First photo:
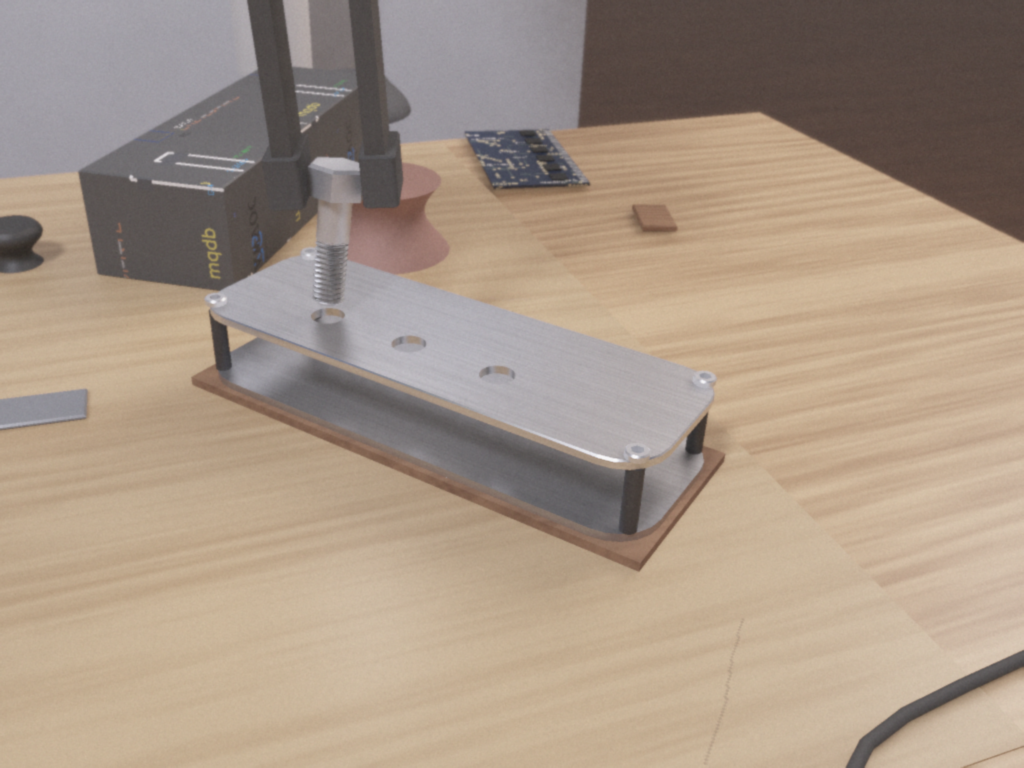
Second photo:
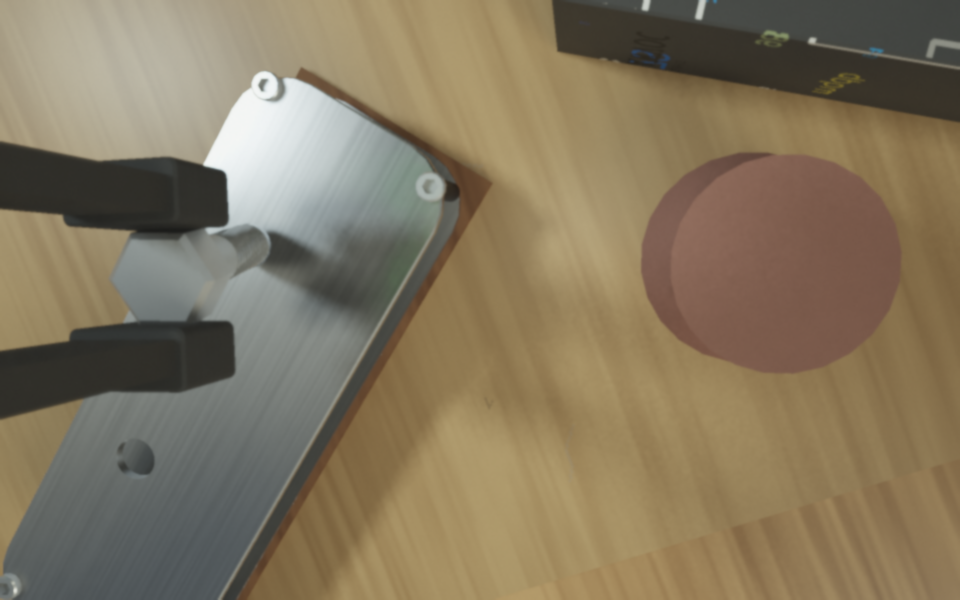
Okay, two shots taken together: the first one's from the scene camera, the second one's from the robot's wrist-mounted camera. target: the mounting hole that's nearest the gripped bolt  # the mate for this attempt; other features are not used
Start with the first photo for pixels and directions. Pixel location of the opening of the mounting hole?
[327, 315]

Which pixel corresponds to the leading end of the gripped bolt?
[327, 300]

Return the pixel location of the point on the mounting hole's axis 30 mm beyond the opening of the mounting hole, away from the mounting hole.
[322, 223]

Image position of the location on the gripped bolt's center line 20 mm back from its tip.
[332, 237]

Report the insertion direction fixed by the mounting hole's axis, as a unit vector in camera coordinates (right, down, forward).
[-0.04, 0.86, 0.52]

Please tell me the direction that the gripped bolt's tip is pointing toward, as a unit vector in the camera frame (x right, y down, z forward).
[-0.15, 0.90, 0.41]

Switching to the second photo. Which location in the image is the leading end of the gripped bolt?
[247, 245]

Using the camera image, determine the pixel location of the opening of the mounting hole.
[249, 245]

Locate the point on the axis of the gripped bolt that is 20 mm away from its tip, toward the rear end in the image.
[211, 259]

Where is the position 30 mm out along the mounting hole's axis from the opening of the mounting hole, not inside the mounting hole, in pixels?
[175, 249]

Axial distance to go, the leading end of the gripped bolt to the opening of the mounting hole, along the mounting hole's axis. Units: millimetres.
4.3 mm

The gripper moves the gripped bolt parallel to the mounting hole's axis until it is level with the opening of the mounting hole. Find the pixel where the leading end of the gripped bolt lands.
[256, 244]

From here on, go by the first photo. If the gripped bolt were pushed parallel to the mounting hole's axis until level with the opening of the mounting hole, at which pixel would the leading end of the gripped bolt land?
[328, 313]

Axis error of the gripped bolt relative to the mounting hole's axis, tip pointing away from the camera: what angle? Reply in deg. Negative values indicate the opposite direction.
-5

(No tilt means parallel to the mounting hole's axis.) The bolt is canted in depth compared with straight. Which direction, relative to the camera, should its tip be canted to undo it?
Away from the camera

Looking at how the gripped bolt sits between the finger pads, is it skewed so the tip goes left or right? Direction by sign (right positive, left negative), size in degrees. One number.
-10

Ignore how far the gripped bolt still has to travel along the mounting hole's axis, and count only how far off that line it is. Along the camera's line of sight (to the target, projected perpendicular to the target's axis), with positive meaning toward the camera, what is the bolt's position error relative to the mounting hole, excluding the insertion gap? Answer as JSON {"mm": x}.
{"mm": -1.8}

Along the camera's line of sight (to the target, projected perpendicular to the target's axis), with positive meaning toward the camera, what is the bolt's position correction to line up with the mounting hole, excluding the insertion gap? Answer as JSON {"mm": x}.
{"mm": 1.8}

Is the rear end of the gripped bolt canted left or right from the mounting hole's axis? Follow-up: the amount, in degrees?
8° right

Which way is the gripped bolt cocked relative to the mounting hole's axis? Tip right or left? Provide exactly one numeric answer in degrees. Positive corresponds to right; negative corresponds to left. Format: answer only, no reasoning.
-8

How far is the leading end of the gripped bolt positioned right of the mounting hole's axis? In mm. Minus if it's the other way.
0.2

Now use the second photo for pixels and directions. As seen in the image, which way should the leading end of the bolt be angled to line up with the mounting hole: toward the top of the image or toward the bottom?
bottom

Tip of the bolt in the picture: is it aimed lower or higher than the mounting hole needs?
higher
